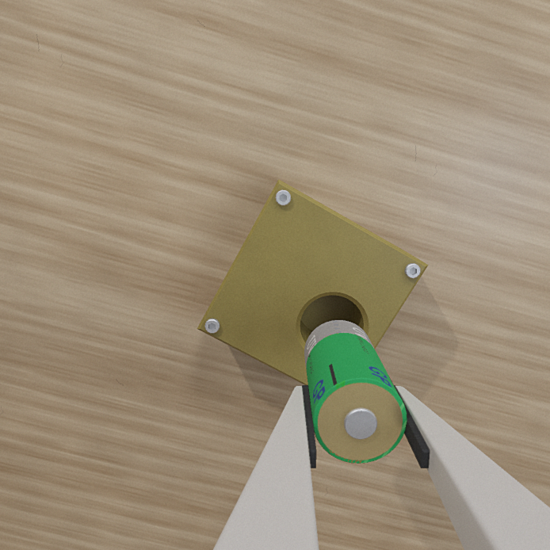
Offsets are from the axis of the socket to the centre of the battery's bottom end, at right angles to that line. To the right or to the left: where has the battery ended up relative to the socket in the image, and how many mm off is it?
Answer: To the left, 0.9 mm
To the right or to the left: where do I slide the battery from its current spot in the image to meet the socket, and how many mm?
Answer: To the right, 0.9 mm
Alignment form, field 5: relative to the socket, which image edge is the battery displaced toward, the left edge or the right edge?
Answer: Left edge
